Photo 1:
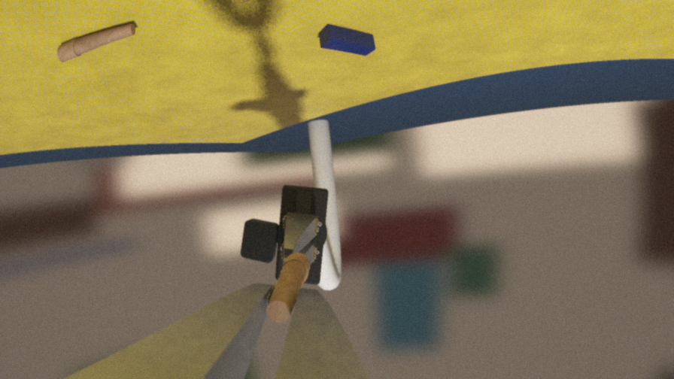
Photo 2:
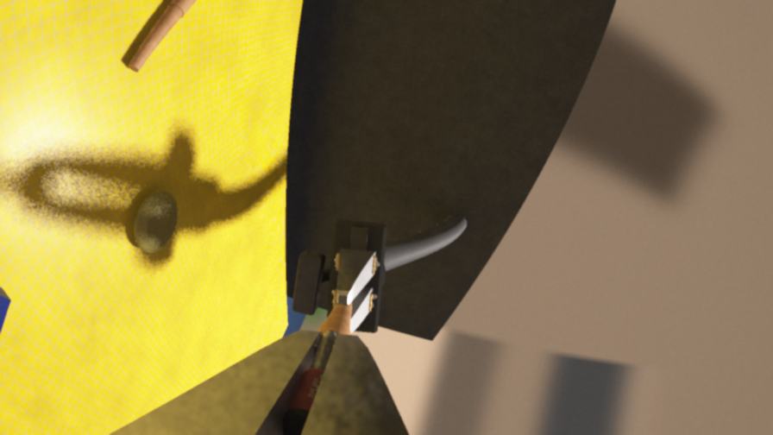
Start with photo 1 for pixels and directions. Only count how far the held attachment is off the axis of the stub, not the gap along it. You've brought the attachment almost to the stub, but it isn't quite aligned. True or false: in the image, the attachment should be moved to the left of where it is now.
True

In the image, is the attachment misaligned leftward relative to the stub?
No

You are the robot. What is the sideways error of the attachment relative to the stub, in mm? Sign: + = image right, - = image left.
+8.0 mm
